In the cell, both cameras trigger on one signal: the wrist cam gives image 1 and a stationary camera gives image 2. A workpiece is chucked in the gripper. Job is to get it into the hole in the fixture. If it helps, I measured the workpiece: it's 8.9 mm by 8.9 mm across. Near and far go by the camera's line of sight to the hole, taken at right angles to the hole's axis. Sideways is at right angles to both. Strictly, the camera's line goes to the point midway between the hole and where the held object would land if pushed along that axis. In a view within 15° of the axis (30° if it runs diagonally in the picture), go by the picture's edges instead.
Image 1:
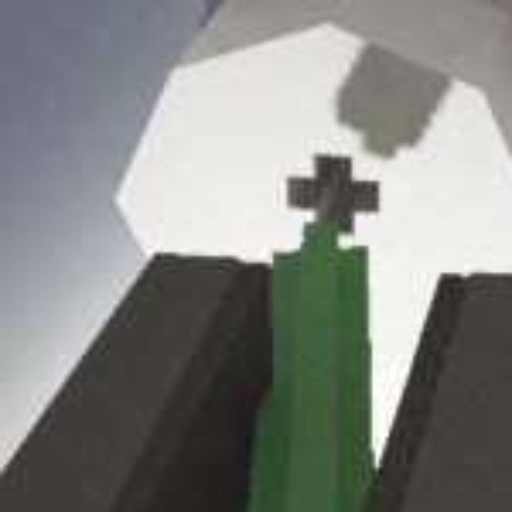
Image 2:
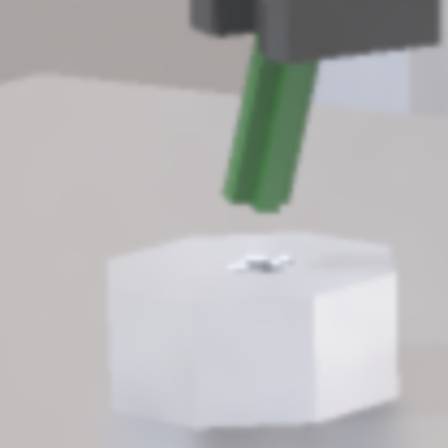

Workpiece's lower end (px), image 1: (320, 264)
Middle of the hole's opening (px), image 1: (333, 195)
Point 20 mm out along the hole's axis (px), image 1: (277, 315)
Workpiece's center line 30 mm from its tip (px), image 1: (315, 436)
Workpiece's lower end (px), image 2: (255, 200)
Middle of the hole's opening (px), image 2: (264, 265)
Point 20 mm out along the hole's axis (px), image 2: (260, 122)
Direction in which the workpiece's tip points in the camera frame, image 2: [-0.17, 0.81, 0.57]
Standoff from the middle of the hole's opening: 10 mm
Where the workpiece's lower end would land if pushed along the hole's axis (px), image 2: (257, 268)
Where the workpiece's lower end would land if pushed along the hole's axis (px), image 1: (345, 209)

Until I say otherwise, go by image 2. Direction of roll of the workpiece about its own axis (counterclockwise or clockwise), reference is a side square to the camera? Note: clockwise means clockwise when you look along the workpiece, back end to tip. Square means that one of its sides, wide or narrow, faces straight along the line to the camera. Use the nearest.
Counterclockwise

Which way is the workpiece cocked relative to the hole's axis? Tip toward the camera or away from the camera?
Away

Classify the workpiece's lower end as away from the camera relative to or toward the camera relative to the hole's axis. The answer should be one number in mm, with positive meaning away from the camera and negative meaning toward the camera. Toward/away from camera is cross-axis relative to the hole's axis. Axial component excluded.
-2

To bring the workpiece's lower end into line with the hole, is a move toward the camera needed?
No

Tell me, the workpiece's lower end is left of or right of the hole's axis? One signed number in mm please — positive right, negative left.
-1

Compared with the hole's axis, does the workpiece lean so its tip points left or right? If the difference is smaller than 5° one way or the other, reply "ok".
Left

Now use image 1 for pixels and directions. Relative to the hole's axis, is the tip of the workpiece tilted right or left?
Left

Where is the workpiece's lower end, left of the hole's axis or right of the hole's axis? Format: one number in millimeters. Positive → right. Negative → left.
+2

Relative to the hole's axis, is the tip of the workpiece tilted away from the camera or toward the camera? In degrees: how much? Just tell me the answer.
Away, 13°
